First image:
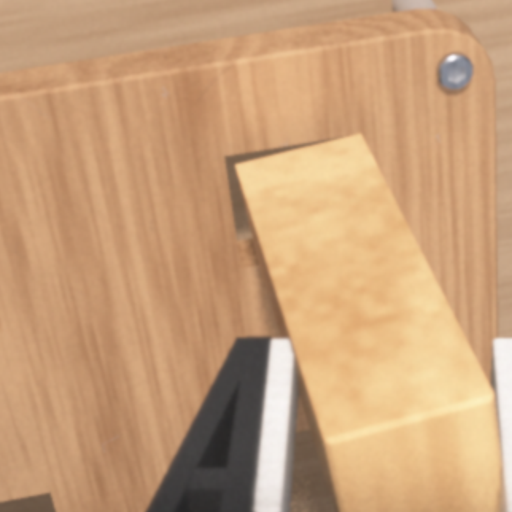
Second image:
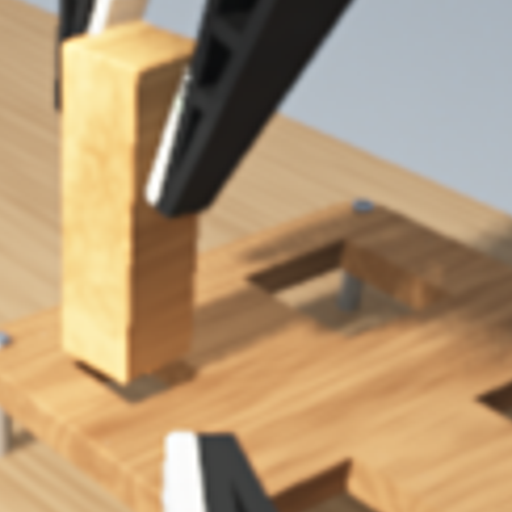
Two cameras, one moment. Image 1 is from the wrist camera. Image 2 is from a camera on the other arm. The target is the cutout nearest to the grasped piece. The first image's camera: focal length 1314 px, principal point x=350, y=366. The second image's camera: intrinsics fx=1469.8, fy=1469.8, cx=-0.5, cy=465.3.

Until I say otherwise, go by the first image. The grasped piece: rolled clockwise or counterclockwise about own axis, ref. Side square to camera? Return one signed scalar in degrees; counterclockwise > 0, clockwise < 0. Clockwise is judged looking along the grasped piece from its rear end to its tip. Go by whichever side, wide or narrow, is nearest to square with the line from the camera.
-9
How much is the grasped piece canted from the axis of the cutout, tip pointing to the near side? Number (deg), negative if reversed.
0
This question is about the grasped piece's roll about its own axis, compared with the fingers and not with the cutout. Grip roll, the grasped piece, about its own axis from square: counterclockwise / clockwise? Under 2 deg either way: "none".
counterclockwise
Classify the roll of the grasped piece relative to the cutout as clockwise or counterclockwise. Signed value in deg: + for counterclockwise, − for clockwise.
5
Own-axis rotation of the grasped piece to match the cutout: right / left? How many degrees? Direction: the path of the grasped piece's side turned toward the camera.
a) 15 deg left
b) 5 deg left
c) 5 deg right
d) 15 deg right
c
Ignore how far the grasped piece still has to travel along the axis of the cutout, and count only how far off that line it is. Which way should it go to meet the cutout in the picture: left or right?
Left
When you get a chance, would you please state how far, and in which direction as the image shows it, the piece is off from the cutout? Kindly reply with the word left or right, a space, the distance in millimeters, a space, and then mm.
right 1.4 mm
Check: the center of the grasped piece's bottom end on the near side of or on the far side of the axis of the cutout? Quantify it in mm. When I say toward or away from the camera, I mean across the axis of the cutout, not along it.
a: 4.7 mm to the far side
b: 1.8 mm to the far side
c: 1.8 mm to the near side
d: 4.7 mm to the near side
c
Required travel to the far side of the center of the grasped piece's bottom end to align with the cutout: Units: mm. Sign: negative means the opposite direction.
1.8
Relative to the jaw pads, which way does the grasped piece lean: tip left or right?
left
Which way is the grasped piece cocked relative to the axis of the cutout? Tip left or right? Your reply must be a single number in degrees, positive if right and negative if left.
-1
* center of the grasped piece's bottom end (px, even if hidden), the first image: x=308, y=202
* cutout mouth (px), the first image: x=296, y=203
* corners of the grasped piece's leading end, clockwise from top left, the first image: x=238, y=165, x=357, y=136, x=374, y=238, x=262, y=266
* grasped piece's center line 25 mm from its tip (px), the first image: x=352, y=310
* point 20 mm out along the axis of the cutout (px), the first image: x=325, y=286
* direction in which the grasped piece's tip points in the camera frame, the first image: [-0.22, -0.57, 0.79]
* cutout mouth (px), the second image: x=138, y=369
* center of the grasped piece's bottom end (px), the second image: x=126, y=351
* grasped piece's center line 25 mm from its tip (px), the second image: x=130, y=220
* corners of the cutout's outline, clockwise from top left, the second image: x=71, y=363, x=144, y=335, x=205, y=375, x=131, y=406
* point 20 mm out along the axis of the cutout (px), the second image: x=144, y=268
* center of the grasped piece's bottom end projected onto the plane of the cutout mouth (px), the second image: x=125, y=370
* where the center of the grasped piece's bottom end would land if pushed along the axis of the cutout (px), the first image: x=303, y=188
